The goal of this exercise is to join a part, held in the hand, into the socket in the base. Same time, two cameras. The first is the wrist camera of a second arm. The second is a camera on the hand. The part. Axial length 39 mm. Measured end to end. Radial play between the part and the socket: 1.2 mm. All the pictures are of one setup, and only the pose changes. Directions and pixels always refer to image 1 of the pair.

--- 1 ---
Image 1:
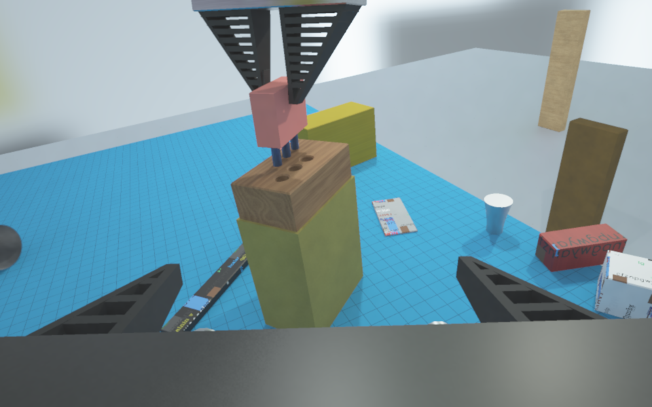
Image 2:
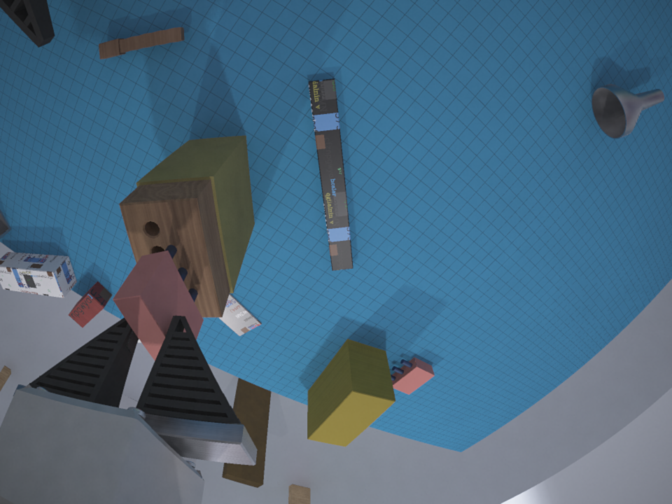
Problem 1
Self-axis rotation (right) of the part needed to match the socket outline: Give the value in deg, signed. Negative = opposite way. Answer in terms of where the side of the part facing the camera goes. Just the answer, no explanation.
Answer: -11

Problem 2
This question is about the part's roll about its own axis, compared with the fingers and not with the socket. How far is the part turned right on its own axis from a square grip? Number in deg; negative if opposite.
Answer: 11

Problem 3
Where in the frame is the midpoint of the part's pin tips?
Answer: (286, 156)

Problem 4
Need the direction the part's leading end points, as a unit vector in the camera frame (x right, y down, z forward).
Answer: [0.06, 0.87, 0.49]

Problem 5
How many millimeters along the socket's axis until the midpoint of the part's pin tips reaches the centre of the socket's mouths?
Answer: 1 mm

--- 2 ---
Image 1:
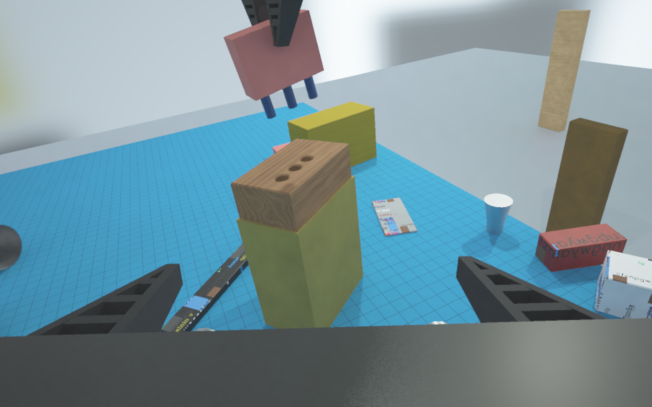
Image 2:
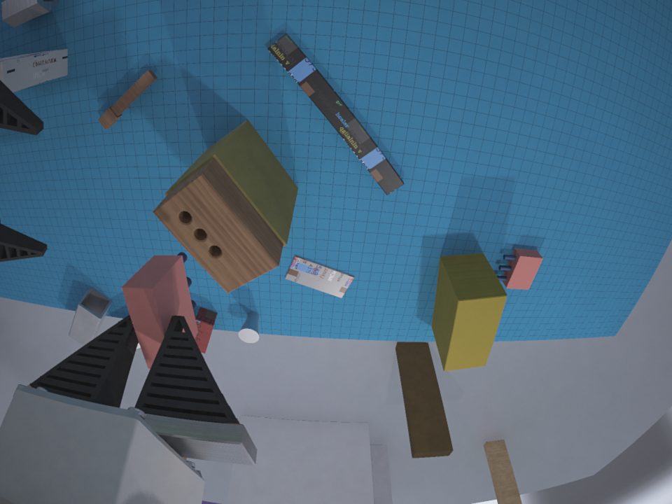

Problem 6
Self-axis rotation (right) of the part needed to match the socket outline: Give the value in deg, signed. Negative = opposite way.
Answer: 32

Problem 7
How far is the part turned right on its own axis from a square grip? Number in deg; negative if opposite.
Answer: 0

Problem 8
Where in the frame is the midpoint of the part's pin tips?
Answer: (292, 106)

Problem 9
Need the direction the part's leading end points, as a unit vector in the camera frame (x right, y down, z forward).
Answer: [0.25, 0.78, 0.58]

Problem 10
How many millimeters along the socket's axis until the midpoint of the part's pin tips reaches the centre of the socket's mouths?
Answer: 31 mm

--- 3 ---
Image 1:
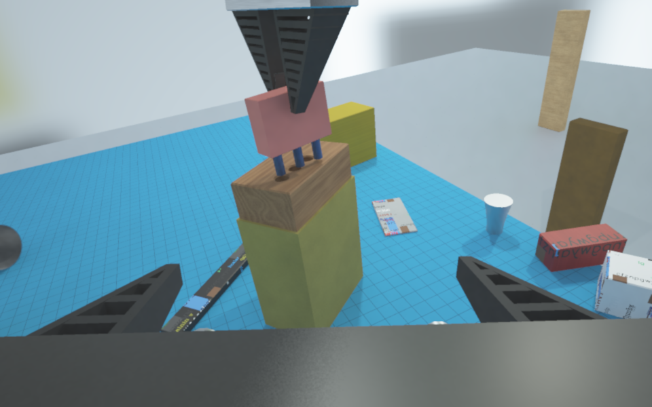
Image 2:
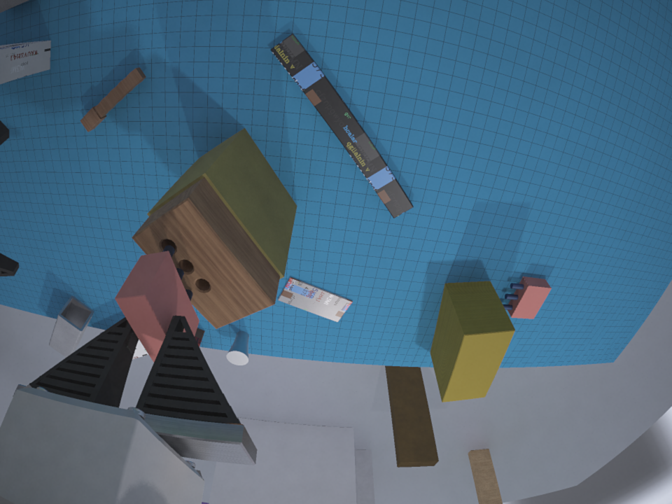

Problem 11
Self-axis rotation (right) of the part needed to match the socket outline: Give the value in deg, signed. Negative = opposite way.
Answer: 22

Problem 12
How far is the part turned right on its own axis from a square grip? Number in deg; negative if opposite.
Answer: 7

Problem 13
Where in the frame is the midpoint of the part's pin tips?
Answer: (300, 165)

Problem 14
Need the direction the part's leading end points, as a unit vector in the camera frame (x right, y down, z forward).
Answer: [0.16, 0.87, 0.46]

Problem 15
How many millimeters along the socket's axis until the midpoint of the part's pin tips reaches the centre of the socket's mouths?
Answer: 1 mm
